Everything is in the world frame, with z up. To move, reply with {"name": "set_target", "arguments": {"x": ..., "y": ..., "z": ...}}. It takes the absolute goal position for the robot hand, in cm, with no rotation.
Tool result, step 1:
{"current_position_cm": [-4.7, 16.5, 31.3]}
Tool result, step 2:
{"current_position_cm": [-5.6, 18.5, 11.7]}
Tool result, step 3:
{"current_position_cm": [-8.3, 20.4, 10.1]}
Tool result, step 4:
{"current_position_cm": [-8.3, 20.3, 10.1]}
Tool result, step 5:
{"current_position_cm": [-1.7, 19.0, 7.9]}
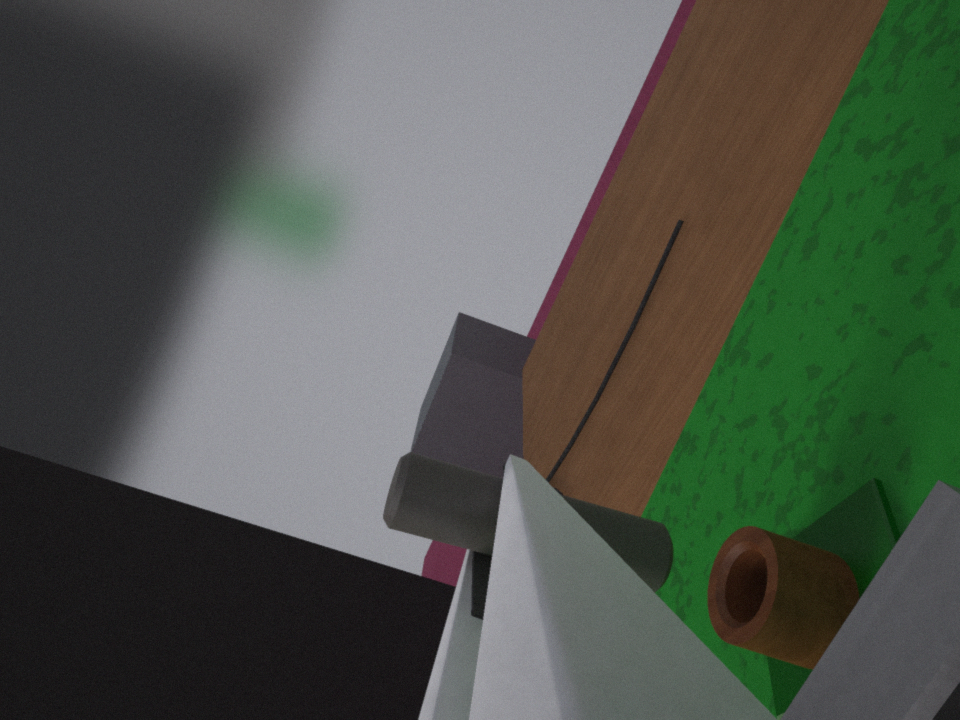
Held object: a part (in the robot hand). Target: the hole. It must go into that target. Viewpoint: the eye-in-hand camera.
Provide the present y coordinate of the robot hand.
19.0 cm
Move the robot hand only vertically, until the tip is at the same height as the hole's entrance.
{"name": "set_target", "arguments": {"x": -1.7, "y": 19.0, "z": 5.7}}
